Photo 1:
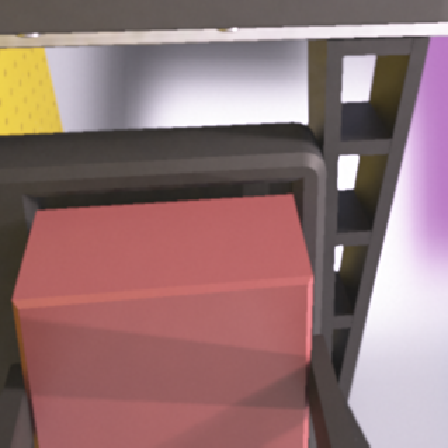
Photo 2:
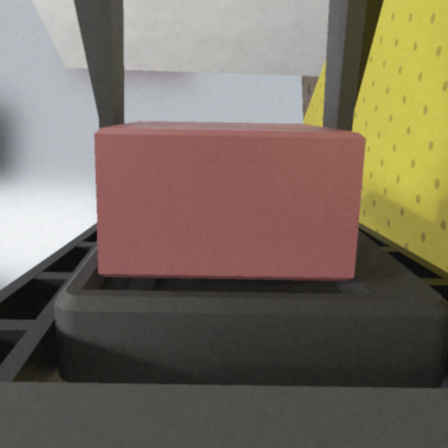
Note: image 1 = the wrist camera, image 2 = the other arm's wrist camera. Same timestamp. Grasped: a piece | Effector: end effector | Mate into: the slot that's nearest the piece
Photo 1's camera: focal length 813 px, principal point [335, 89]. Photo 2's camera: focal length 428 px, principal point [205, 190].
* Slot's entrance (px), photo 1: [173, 296]
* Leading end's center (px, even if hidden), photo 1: [173, 300]
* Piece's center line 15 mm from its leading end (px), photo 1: [173, 351]
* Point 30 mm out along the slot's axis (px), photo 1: [173, 407]
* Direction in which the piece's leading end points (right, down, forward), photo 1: [-0.18, -0.41, 0.90]
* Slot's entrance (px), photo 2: [221, 246]
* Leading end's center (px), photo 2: [221, 241]
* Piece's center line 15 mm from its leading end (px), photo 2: [223, 180]
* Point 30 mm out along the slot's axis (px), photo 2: [224, 120]
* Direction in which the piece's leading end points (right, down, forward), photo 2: [-0.02, 0.98, 0.19]
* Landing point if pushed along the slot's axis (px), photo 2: [221, 246]
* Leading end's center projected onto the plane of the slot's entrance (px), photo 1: [173, 296]
